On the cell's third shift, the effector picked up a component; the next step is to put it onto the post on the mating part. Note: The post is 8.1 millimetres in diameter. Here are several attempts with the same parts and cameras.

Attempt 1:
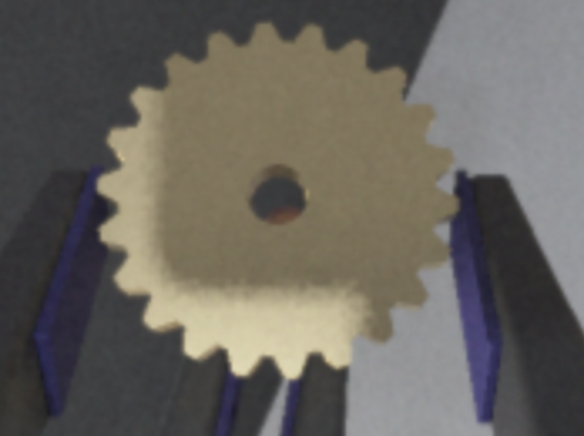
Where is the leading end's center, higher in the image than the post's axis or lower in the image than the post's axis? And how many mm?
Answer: Higher, 1.0 mm

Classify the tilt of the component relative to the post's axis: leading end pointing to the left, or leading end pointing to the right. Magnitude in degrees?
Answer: 0 degrees

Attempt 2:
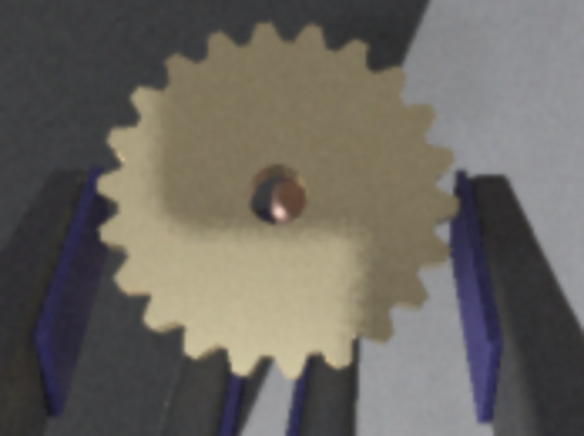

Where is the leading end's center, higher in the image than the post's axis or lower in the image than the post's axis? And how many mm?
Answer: Lower, 2.3 mm

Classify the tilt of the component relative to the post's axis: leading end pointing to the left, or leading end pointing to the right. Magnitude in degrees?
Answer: 0 degrees

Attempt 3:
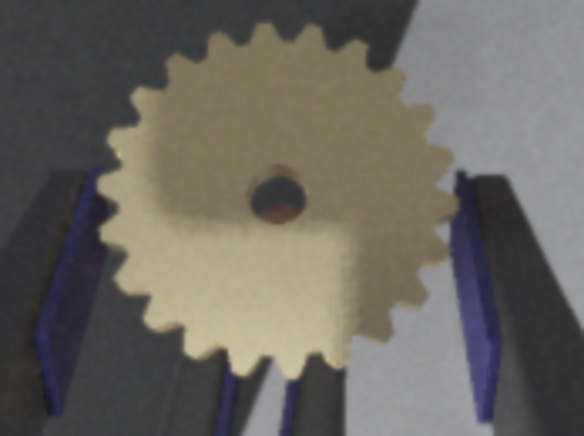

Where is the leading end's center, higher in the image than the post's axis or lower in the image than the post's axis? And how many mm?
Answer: Higher, 1.6 mm

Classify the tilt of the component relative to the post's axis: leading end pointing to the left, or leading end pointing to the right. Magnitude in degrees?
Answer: 0 degrees
